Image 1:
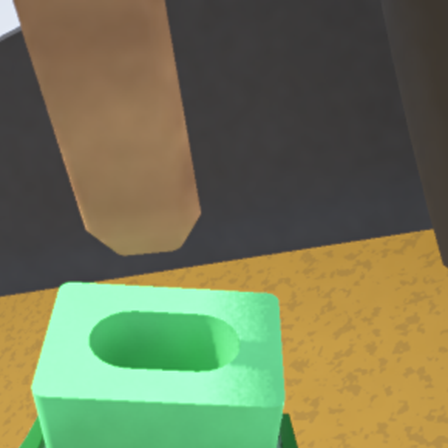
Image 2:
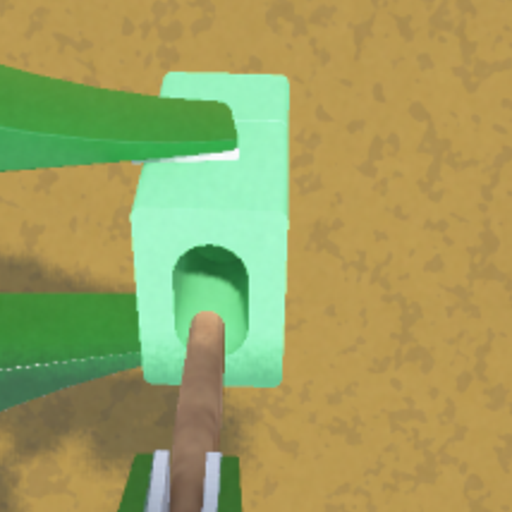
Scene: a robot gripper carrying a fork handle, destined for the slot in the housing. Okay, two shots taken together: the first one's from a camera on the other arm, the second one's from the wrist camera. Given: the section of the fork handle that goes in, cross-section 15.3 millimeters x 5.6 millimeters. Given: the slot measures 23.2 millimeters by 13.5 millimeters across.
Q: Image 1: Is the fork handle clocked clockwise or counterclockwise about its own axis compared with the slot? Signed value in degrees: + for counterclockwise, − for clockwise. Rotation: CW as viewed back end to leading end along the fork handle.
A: -1.1
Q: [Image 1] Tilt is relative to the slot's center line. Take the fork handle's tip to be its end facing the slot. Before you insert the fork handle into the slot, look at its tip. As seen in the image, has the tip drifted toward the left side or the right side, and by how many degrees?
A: The right side, 10.4 degrees
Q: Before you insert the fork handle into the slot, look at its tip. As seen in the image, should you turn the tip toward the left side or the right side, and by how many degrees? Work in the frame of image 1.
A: The left side, 10.4 degrees
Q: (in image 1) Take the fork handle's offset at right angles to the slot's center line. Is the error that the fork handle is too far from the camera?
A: Yes
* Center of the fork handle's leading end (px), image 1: [149, 246]
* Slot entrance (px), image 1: [165, 340]
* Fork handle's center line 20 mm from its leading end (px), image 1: [110, 86]
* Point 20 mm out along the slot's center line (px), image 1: [162, 220]
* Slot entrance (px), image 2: [211, 303]
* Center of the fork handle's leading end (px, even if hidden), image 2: [208, 345]
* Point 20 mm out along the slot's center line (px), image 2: [204, 369]
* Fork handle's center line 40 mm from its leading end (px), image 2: [194, 466]
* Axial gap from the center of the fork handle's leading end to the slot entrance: 15.8 mm
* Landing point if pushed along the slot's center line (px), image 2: [213, 294]
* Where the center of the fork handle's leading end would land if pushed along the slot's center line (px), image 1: [153, 337]
